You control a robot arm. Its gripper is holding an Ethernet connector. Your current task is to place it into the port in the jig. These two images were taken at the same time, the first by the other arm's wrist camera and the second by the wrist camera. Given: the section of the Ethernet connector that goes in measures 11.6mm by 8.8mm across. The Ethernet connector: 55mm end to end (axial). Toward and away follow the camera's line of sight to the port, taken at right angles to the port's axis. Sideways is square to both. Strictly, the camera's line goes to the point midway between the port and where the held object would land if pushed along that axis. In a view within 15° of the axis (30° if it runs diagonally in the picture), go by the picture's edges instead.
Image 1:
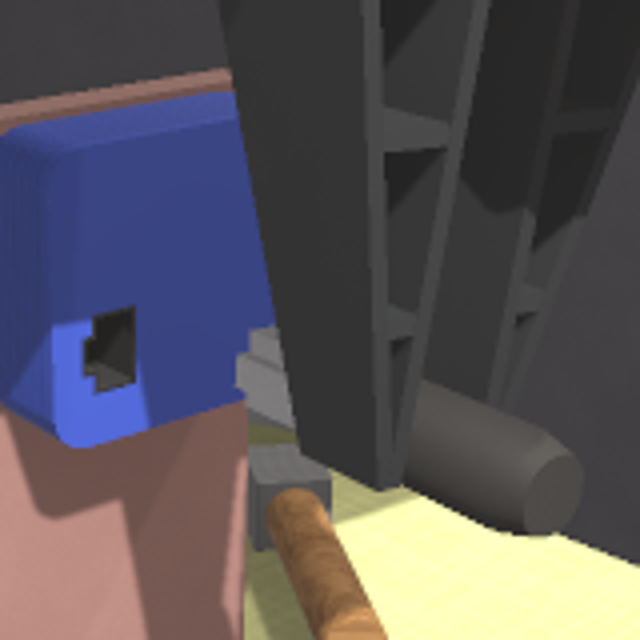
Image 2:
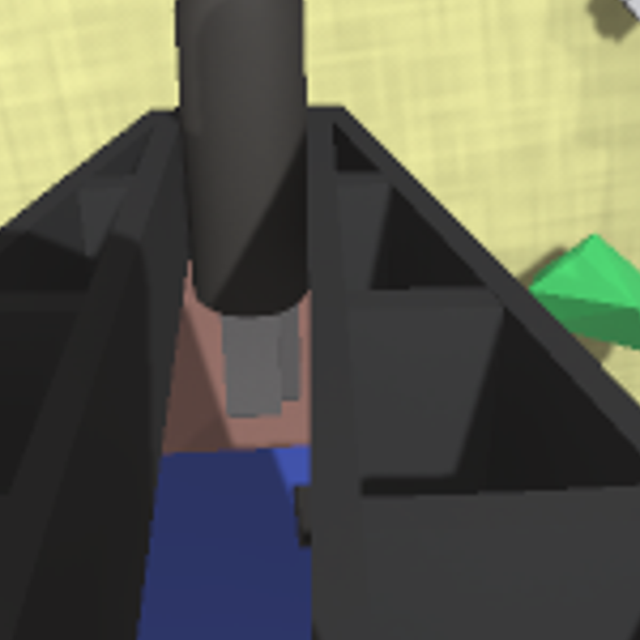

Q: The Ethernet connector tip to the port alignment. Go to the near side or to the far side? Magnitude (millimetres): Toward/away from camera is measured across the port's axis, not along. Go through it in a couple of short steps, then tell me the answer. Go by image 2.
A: Image 2: tip at x=256, y=389, port at x=324, y=513
Image 1: tip at x=263, y=363, port at x=114, y=349
Let g be the gap along the axis, d the offset away from image 2's camera, and s the offset to the right in image 2
s ≈ -8.6 mm
In image 2 it looks 15.5 mm out along the axis: 0.73 g + 0.69 d + 0.03 s = 15.5
In image 1 it looks -7.9 mm across the axis (down is positive): 0.86 d + 0.52 s = -7.9
Solving: g = 25.4 mm, d = -4.0 mm
Answer: 4.0 mm to the far side
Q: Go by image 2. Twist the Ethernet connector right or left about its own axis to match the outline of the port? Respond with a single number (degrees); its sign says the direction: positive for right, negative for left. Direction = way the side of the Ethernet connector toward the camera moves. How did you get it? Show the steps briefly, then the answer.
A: Across its tip, its midline runs from x=221, y=389 to x=291, y=389
Matched to the port, that would run from x=221, y=391 to x=291, y=387
So it's rolled about 4° left
Answer: 4
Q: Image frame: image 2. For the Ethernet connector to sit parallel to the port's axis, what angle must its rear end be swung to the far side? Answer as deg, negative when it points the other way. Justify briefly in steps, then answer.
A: If it were straight, the Ethernet connector would be seen about 53° from end-on
It's seen about 53° from end-on
Its rear end leans 53 - 53 = 0°
Answer: 0
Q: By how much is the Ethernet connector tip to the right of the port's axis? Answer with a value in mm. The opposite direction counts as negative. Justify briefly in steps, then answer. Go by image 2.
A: Tip at x=256, y=389, port at x=324, y=513
Gap along the axis ≈ 25.5 mm
Pushed straight in, it lands at x=264, y=535
Its miss has a component of 61.1 px left
Scale that way ≈ 7.14 px/mm
Offset = 61.1 / 7.14 = 8.6 mm
Answer: -8.6
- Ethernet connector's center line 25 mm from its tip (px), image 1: x=382, y=418
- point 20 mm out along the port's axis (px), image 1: x=193, y=389
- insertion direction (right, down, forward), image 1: [-0.60, -0.28, 0.75]
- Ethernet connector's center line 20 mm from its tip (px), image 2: x=249, y=250
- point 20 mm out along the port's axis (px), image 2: x=323, y=402
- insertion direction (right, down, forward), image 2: [0.02, 0.89, 0.46]
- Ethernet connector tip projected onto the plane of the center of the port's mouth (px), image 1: x=159, y=316
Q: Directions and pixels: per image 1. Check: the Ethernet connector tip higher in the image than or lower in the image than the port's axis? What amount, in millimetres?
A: 7.8 mm higher
